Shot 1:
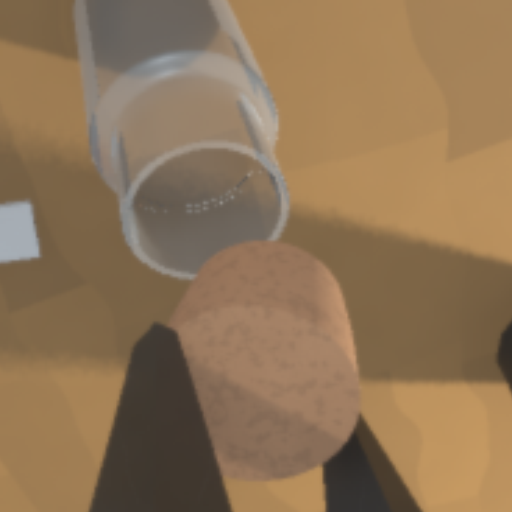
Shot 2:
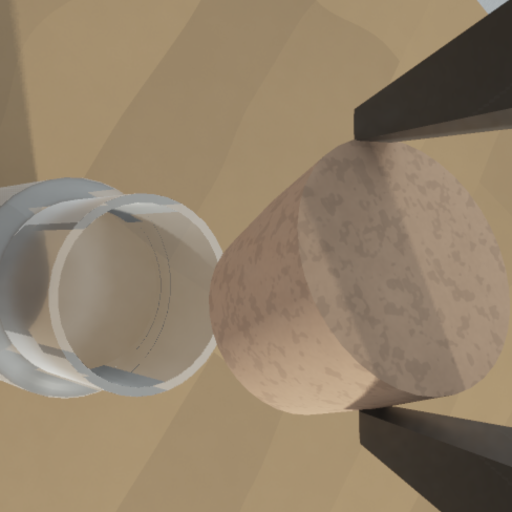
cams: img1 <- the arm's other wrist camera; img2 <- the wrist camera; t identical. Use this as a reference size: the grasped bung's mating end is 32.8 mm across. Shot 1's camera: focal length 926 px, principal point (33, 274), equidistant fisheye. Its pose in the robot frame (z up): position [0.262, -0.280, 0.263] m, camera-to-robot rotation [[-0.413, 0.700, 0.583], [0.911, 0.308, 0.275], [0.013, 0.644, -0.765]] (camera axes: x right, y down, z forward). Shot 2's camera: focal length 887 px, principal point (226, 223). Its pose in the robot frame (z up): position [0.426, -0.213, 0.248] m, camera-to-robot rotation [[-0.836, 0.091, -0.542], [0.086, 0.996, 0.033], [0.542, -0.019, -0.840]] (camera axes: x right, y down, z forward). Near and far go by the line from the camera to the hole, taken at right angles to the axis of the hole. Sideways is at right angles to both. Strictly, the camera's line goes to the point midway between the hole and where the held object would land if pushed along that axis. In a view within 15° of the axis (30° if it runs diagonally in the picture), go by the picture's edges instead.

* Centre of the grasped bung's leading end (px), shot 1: (265, 312)
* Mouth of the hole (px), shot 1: (206, 213)
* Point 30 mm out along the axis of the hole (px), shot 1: (230, 307)
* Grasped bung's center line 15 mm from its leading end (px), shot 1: (258, 358)
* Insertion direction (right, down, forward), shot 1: [-0.01, -0.64, 0.76]
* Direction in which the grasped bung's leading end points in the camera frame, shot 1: [0.28, -0.49, 0.83]
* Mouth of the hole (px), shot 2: (144, 294)
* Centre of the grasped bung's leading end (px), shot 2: (293, 317)
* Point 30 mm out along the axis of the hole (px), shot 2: (235, 304)
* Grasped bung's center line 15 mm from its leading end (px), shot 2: (354, 288)
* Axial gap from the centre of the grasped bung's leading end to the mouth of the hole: 3.6 cm
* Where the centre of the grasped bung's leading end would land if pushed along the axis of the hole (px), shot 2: (175, 303)
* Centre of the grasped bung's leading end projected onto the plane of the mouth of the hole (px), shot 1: (230, 196)

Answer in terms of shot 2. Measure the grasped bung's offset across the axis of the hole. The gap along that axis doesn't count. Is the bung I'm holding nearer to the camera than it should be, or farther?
It's farther than it should be.

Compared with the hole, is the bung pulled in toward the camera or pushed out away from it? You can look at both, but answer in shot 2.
Pushed out

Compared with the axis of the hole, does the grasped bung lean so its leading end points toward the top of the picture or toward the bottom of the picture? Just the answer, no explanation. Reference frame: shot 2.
Down

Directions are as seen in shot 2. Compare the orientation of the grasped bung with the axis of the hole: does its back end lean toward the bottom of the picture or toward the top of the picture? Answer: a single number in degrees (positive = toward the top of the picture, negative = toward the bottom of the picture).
19.4

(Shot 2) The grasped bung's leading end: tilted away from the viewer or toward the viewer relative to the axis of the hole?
Away

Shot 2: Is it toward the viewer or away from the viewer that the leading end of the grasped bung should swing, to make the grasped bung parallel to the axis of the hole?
Toward
